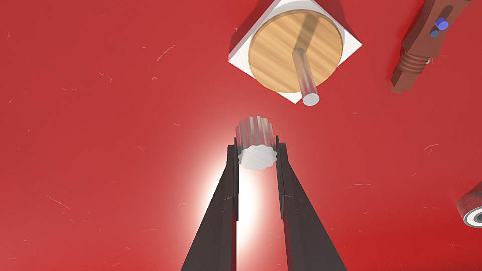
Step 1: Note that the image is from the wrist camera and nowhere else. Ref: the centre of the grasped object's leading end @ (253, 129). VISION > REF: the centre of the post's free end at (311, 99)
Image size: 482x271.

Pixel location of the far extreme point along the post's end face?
(311, 105)

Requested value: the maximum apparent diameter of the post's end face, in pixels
17

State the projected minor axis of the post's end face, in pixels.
12

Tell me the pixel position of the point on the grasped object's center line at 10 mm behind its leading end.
(255, 144)

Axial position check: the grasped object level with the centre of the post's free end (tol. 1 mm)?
Yes

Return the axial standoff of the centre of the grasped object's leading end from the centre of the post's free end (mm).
0.5

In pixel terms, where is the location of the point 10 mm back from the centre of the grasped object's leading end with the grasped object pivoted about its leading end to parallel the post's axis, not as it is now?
(254, 144)

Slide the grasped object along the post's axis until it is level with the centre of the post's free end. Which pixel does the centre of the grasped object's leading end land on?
(253, 128)

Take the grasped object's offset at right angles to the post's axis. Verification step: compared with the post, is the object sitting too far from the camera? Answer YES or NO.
YES

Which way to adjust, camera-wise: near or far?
Near.

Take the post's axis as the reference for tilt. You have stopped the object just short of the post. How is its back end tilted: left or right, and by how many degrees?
Right, 2°

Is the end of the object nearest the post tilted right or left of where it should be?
left

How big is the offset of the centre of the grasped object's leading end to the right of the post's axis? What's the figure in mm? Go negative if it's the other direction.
-29.5

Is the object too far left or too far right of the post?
left
